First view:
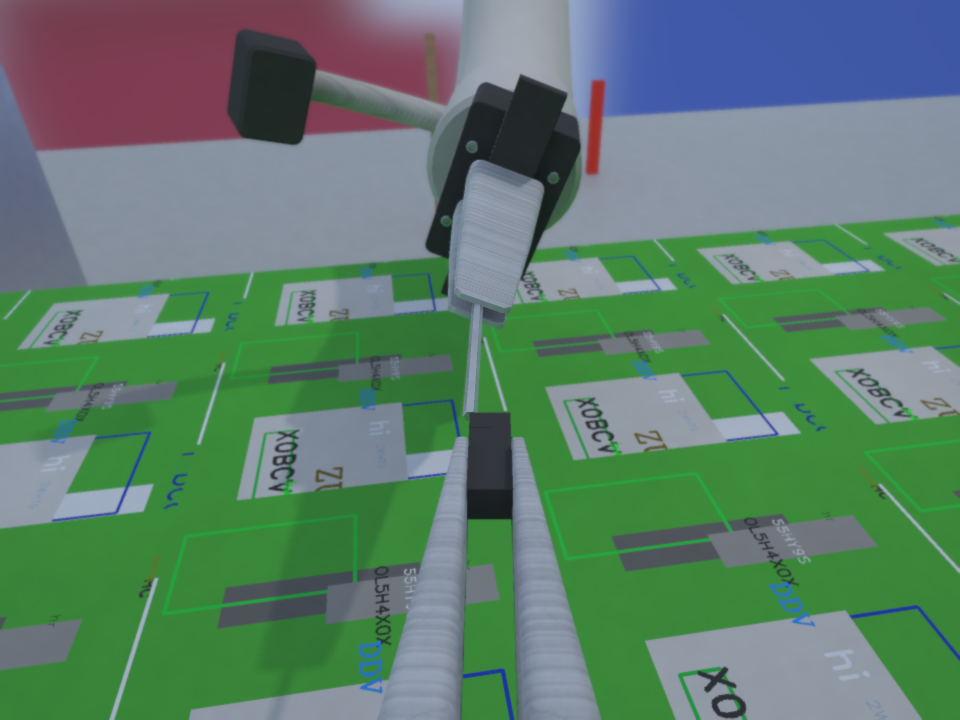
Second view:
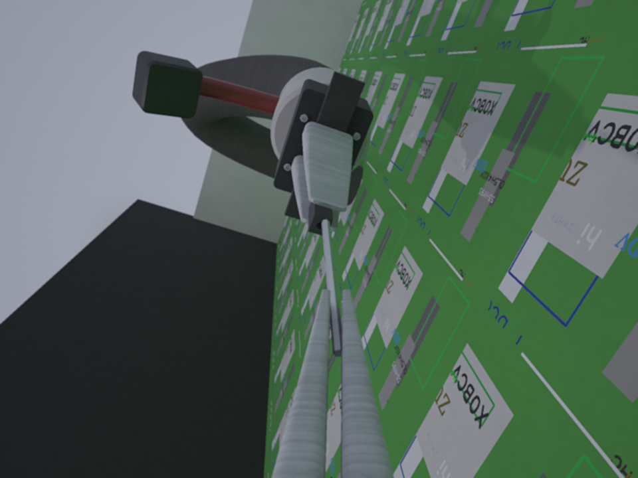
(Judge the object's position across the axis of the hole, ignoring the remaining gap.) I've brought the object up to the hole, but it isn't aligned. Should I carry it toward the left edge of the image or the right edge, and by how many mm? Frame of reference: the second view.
The left edge, 2.3 mm
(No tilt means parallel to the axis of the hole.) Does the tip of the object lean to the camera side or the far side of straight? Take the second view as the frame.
It leans to the camera side, by 2°.
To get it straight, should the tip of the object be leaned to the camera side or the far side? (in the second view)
Lean it 2° to the far side.
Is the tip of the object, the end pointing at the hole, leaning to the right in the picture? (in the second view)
No
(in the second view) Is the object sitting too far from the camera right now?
No
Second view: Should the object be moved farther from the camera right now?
Yes
